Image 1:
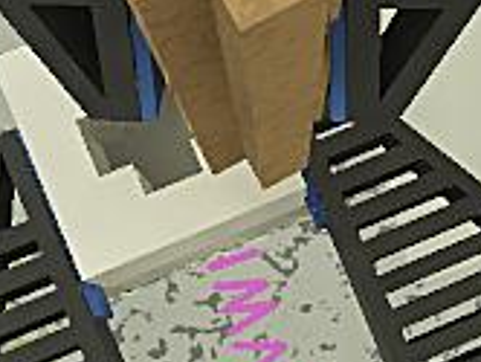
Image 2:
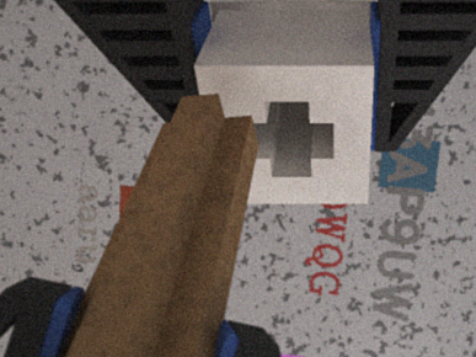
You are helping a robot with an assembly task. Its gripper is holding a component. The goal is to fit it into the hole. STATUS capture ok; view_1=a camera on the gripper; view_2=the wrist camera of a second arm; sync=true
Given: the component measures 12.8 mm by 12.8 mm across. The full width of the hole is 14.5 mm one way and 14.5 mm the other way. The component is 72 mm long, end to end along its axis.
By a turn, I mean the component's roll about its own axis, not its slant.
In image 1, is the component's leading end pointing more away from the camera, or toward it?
away
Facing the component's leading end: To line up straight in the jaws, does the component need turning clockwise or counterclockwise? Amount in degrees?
counterclockwise, 29°
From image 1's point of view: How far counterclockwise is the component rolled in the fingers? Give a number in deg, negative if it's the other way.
+29
